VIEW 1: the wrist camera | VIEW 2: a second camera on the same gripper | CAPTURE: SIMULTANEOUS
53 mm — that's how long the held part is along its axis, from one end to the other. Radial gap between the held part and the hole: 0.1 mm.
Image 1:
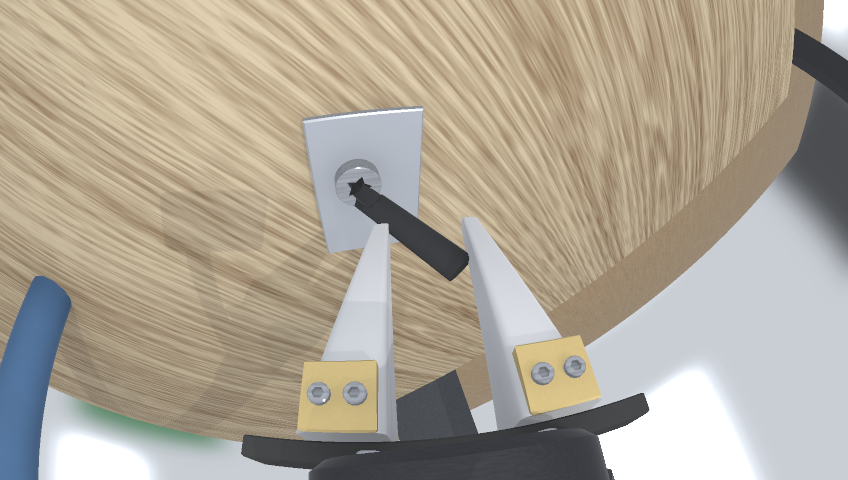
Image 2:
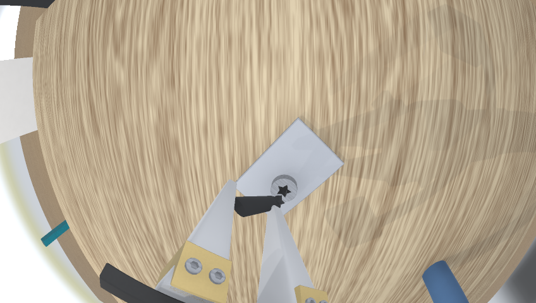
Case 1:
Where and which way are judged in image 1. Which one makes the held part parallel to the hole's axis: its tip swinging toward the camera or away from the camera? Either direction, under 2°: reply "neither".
away
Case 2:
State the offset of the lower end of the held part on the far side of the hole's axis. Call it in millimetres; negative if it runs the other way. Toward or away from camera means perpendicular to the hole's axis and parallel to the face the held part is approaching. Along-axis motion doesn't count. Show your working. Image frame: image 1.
Image 1: tip at (361,194), hole at (358,187)
Image 2: tip at (278,201), hole at (283,190)
Let g be the gap along the axis, d the offset away from image 1's camera, and s the offset to the right in image 1
s ≈ 0.6 mm
In image 1 it looks 3.2 mm out along the axis: 0.58 g + 0.81 d = 3.2
In image 2 it looks 8.6 mm out along the axis: 0.49 g - 0.73 d - 0.47 s = 8.6
Solving: g = 11.6 mm, d = -4.4 mm
Answer: -4.4
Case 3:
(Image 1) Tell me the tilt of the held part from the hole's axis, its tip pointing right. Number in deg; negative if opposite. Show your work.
Tip at (361,194)
50 mm back along its center line: (454,263)
If it were straight, that would be at (382,288)
The difference has a component of 79.3 px right
At about 2.96 px/mm, that's 79.3 / 2.96 = 26.8 mm
Its back end leans asin(26.8 / 50) = 32° that way, so its tip points left
Answer: -32
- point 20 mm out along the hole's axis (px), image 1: (364,215)
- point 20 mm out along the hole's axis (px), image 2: (282,204)
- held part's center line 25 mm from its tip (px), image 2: (263,203)
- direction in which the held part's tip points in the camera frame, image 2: [0.46, 0.16, 0.87]
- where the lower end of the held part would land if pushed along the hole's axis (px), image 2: (279,194)
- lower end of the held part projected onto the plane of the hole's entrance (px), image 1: (358,179)
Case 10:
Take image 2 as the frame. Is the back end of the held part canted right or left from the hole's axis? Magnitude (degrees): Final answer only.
left, 23°
